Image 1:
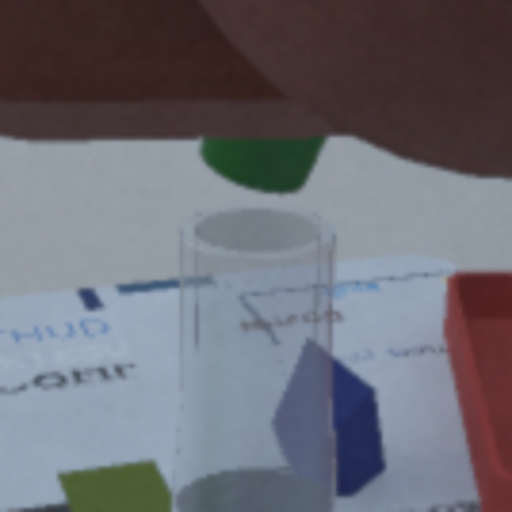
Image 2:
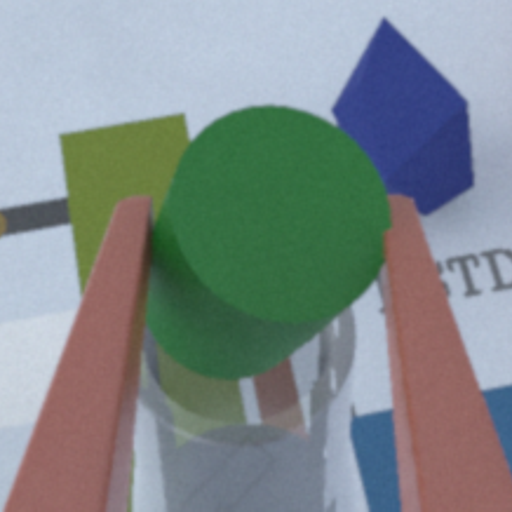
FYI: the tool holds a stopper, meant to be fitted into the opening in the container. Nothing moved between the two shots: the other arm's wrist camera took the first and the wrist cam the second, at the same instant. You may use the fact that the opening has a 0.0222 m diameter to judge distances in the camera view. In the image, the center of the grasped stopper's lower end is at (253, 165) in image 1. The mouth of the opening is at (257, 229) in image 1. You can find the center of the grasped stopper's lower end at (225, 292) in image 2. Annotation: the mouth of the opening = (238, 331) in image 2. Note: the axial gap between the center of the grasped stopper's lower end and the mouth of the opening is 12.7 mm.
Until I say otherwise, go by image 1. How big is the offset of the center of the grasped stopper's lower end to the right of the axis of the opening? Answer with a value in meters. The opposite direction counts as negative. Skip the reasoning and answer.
-0.001

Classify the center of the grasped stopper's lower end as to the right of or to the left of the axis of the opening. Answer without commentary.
Left

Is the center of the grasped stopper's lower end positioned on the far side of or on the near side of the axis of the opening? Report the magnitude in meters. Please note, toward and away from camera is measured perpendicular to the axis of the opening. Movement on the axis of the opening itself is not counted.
0.002 m to the near side

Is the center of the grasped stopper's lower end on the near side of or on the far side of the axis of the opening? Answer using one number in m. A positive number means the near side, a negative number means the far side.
0.002

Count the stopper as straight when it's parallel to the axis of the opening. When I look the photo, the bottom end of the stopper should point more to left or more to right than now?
right

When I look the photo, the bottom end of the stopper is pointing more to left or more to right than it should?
left

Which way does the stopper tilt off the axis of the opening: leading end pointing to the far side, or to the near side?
Far side
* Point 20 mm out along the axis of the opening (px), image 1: (259, 120)
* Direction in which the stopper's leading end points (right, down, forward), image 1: [-0.31, 0.80, 0.51]
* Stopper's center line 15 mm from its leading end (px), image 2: (259, 242)
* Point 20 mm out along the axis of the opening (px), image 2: (234, 240)
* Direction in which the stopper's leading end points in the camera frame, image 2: [-0.27, 0.55, 0.79]
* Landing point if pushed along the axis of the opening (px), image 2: (227, 348)
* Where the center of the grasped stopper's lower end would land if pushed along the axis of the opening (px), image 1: (252, 234)

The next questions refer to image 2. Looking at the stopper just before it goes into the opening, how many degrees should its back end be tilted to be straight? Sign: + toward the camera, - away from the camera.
-10°
